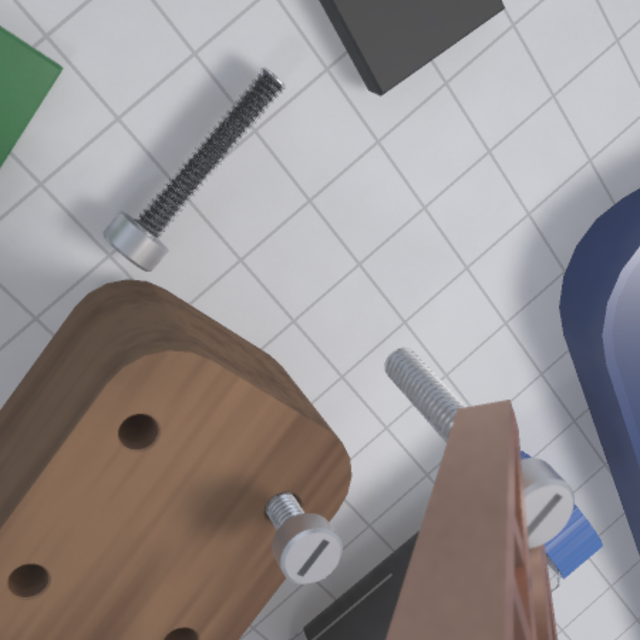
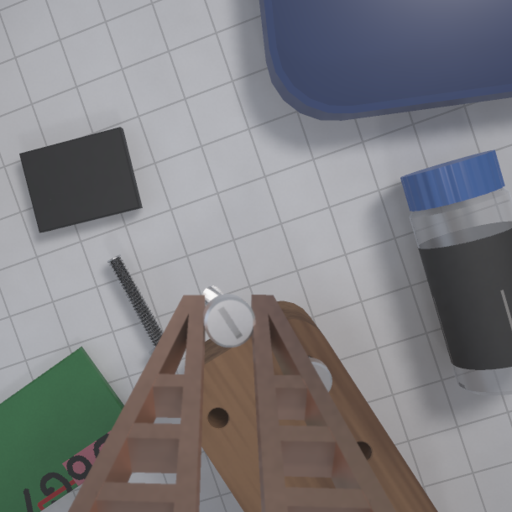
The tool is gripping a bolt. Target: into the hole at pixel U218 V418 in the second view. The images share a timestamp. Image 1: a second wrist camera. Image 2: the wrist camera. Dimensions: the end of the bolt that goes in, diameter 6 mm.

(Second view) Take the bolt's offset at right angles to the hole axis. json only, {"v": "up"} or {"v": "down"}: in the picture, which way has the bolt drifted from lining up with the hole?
{"v": "up"}

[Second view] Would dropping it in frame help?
Yes

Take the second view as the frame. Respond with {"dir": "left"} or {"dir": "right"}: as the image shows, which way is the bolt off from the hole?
{"dir": "left"}

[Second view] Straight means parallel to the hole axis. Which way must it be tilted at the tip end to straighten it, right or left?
right

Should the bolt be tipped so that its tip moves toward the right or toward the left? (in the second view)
Its tip should move toward the right.
